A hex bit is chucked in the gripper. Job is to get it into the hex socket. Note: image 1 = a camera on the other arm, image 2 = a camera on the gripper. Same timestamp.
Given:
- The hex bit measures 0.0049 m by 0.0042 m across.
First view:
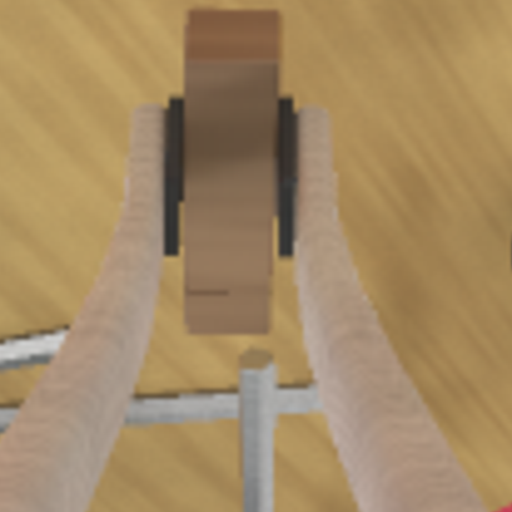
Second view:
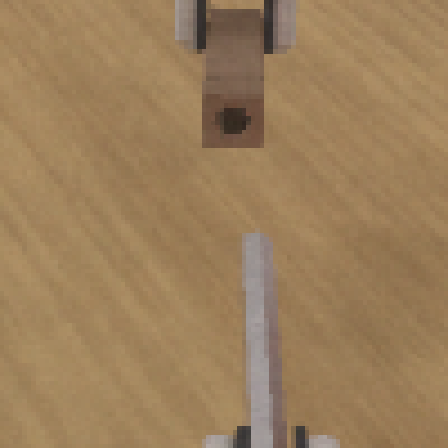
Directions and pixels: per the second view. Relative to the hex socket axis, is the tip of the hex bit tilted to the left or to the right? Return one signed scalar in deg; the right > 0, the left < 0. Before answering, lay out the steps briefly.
Tip at (255, 244)
30 mm back along its center line: (262, 368)
If it were straight, that would be at (255, 359)
The difference has a component of 6.6 px to the right
At about 8.19 px/mm, that's 6.6 / 8.19 = 0.8 mm
Its back end leans asin(0.8 / 30) = 2° that way, so its tip points to the left
Answer: -2
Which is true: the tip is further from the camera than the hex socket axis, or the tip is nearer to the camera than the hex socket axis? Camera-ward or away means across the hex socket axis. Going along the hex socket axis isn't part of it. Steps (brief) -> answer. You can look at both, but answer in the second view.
The second view: tip at (255, 244), hex socket at (232, 121)
The first view: tip at (256, 358), hex socket at (227, 307)
Let g be the gap along the axis, d the offset away from the second view's camera, and s the offset to the right in the second view
s ≈ 3.4 mm
In the second view it looks 16.9 mm out along the axis: 0.4 g + 0.92 d - 0.02 s = 16.9
In the first view it looks 6.4 mm out along the axis: 0.68 g - 0.74 d + 0.01 s = 6.4
Solving: g = 20.0 mm, d = 9.8 mm
Answer: Further
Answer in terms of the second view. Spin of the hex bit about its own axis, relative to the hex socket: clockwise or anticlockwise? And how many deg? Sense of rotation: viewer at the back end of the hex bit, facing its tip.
Hard to tell from this view: somewhere between 4° anticlockwise and 38° anticlockwise. I'd look again from closer, or from another side.
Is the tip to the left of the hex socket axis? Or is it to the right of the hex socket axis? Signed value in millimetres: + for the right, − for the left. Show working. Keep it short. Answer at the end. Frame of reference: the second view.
Tip at (255, 244), hex socket at (232, 121)
Gap along the axis ≈ 20.1 mm
Pushed straight in, it lands at (255, 182)
Its miss has a component of 23.3 px to the right
Scale that way ≈ 6.76 px/mm
Offset = 23.3 / 6.76 = 3.4 mm
Answer: +3.4
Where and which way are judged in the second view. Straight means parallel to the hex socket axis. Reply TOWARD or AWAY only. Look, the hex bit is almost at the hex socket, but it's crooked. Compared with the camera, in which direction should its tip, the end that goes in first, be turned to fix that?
AWAY
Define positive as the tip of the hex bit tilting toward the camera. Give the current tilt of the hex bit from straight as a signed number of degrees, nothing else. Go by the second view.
2
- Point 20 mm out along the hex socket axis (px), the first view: (225, 418)
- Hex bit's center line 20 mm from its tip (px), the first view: (256, 451)
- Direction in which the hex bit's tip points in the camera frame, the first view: [-0.02, -0.76, -0.65]
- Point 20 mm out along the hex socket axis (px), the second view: (230, 180)
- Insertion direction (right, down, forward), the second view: [0.02, -0.56, 0.83]
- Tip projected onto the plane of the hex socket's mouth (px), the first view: (260, 246)
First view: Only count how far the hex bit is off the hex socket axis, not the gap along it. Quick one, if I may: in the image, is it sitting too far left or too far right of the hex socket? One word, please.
right
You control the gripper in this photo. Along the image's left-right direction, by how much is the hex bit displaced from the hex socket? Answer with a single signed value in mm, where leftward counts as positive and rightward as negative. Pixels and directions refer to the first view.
-3.5 mm
